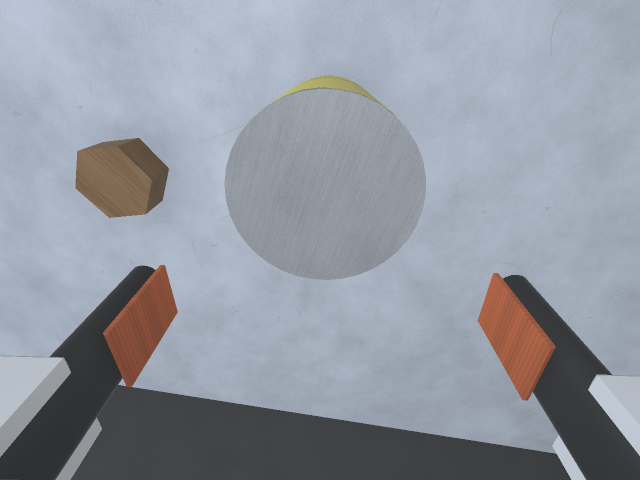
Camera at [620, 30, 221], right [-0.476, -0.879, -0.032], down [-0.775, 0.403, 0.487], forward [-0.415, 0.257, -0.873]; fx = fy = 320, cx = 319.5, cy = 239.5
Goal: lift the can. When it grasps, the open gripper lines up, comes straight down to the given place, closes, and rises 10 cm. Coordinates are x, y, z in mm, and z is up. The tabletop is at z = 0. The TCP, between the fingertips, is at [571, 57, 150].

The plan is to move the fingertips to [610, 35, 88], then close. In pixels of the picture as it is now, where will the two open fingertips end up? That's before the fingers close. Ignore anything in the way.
[218, 93] and [447, 96]

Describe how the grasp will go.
It slips out as the fingers close.
